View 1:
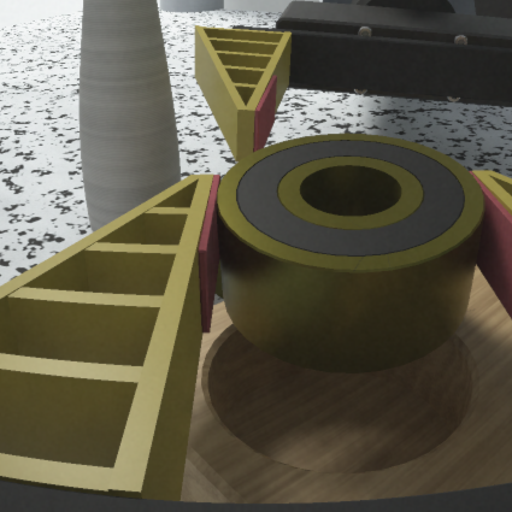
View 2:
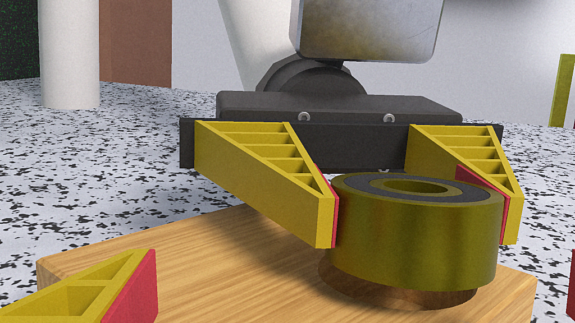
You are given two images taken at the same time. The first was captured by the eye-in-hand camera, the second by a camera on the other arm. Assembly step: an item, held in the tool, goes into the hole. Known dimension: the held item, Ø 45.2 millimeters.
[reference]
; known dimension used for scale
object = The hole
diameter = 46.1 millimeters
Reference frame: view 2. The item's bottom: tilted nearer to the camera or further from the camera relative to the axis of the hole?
Nearer

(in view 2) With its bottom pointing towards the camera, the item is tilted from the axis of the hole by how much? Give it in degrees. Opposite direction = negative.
5

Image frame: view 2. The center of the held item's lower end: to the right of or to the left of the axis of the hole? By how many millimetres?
3.4 mm right

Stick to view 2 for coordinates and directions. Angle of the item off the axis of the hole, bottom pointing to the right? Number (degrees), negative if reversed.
1

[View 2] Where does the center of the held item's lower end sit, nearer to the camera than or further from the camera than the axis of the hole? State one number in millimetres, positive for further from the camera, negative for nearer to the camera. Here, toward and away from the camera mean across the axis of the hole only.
-12.9

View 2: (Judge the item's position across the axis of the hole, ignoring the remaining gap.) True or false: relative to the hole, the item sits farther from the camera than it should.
False

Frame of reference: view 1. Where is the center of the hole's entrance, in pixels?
(341, 369)

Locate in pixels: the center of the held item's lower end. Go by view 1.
(346, 284)

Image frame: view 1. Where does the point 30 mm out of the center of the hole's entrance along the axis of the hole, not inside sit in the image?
(351, 218)

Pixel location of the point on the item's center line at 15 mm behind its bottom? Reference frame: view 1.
(349, 216)

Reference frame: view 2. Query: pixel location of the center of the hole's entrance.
(394, 270)

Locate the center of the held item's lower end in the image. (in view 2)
(407, 260)

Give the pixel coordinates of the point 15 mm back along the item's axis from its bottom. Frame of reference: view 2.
(412, 206)

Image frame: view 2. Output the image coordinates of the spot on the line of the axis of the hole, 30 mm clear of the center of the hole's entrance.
(405, 174)

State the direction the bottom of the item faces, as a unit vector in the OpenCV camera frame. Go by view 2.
[-0.06, 0.99, 0.14]

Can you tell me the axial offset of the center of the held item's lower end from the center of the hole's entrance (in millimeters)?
9.3

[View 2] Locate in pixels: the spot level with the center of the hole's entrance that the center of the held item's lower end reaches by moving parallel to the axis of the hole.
(404, 291)

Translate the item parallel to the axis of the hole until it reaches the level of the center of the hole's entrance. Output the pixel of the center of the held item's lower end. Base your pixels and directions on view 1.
(343, 324)

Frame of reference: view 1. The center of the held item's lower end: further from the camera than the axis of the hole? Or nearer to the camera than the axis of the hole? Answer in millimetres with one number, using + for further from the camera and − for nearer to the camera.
13.4
